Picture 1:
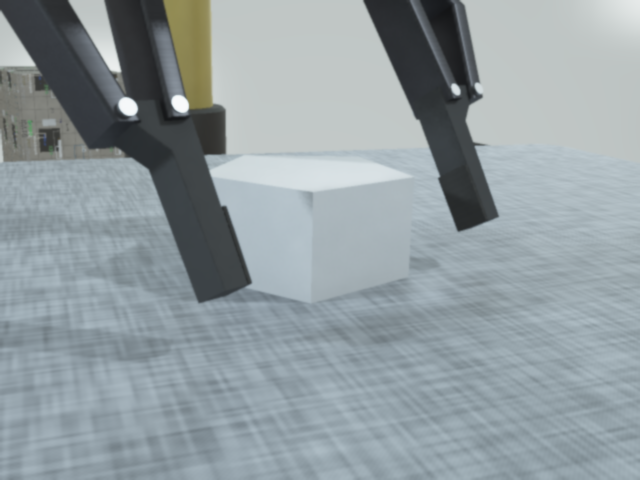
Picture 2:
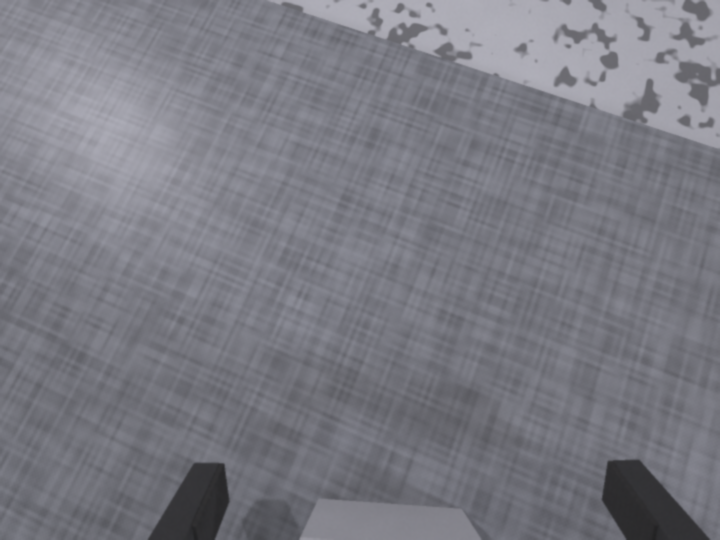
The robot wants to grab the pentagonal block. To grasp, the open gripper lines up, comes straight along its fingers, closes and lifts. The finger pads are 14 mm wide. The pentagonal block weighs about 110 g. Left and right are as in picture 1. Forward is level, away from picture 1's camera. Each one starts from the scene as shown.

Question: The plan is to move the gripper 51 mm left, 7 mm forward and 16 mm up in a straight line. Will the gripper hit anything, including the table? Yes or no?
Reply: Yes

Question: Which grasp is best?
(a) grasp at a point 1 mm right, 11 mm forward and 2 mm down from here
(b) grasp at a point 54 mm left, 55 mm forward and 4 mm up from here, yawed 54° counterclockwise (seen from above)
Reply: (a)

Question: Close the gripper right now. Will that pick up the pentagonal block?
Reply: Yes.

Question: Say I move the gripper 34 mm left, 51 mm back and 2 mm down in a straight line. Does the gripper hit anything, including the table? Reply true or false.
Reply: true

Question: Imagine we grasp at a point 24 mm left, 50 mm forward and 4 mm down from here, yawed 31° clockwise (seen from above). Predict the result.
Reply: It's held firmly, and lifts cleanly.

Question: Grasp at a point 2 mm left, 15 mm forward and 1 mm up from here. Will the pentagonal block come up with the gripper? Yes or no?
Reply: Yes

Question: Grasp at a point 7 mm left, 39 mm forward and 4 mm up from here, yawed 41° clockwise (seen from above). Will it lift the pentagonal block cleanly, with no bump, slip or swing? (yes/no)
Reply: yes

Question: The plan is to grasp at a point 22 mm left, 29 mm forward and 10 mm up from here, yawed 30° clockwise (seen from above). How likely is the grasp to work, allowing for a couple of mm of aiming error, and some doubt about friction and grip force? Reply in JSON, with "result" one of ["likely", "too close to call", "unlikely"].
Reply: {"result": "likely"}

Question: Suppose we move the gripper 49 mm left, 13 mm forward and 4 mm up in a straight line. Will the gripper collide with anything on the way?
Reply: Yes.
